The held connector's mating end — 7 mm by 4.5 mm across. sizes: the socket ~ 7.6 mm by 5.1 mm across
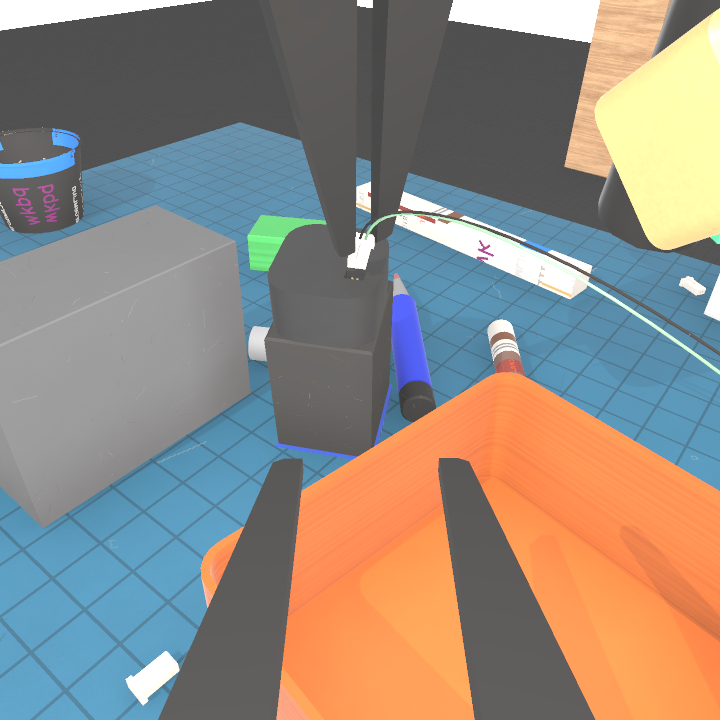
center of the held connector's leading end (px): (356,264)
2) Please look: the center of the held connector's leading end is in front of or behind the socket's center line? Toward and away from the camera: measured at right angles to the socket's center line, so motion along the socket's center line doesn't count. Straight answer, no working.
behind
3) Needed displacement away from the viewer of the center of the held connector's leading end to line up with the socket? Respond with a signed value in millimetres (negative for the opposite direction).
-2.5
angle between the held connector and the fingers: 9°
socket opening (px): (354,275)
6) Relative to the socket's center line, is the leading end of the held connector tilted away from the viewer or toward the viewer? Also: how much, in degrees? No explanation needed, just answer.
16° away
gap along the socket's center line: 3.3 mm
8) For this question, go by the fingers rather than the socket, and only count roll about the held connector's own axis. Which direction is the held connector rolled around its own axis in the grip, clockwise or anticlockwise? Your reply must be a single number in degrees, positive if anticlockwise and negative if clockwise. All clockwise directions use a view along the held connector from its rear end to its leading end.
-32
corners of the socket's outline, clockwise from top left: (346,270), (366,272), (363,280), (343,278)
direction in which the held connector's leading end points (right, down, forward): [-0.16, 0.49, 0.86]
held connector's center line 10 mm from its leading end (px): (360,247)
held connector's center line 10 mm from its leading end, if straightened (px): (356,241)
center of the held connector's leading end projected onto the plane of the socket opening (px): (356,271)
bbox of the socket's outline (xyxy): [343, 270, 366, 280]
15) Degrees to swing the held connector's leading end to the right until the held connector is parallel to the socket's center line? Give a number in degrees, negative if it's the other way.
9
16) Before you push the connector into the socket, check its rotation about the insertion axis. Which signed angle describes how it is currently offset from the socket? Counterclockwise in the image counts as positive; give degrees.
+11°
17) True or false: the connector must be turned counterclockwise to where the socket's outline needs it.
False
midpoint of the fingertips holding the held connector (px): (363,244)
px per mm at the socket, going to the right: 2.6
